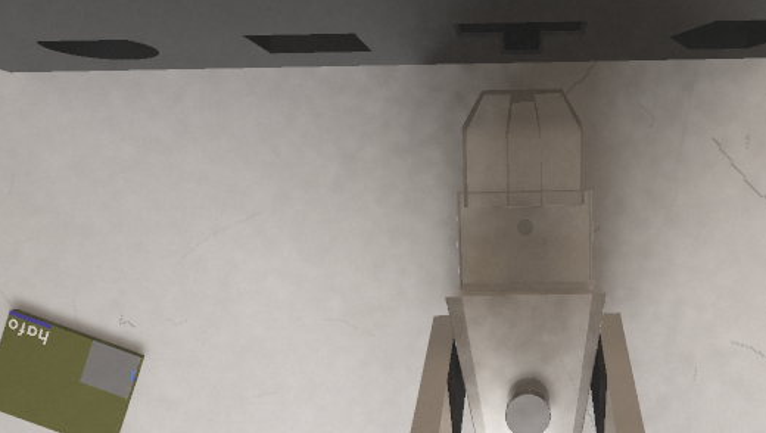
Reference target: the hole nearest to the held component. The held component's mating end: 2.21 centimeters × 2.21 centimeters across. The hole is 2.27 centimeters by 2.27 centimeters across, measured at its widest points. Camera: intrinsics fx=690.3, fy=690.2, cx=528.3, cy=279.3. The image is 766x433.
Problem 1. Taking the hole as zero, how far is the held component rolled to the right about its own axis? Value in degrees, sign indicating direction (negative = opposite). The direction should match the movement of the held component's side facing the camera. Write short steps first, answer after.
Across its tip, its midline runs from [484, 97] to [560, 95]
Matched to the hole, that would run from [484, 97] to [560, 95]
So it's rolled about 0°
So: 0
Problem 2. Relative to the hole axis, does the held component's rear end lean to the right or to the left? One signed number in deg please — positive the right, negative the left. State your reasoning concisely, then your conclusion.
Tip at [522, 96]
50 mm back along its center line: [527, 345]
If it were straight, that would be at [526, 345]
The difference has a component of 0.4 px to the right
At about 4.89 px/mm, that's 0.4 / 4.89 = 0.1 mm
Its rear end leans asin(0.1 / 50) = 0° that way
So: 0
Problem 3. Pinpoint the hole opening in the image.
[521, 39]
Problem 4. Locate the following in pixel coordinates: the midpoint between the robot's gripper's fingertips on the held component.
[527, 343]
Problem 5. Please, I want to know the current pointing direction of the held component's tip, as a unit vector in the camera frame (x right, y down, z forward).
[-0.02, -1.00, -0.09]
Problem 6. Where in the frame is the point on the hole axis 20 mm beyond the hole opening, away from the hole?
[523, 143]
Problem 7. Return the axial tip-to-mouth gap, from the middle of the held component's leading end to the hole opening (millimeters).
10.9
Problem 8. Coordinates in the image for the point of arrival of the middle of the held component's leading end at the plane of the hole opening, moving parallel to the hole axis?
[521, 40]
